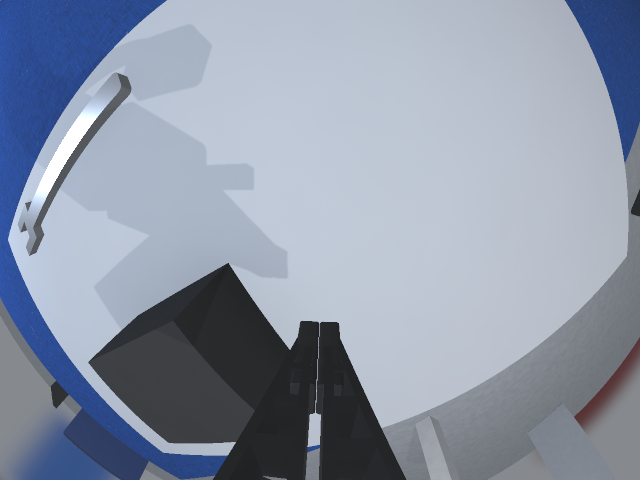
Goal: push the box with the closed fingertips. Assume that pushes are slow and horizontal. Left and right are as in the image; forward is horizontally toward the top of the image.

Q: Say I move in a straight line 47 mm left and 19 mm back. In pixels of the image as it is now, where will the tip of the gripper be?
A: [221, 359]

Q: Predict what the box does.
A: It slides along with almost no turn.

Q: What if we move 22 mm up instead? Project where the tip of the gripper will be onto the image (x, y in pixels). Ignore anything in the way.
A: [317, 373]

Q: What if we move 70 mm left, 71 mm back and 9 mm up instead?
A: [202, 422]

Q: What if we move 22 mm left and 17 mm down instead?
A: [274, 313]

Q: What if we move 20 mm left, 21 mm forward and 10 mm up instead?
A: [259, 303]

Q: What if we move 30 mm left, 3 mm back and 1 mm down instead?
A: [251, 337]
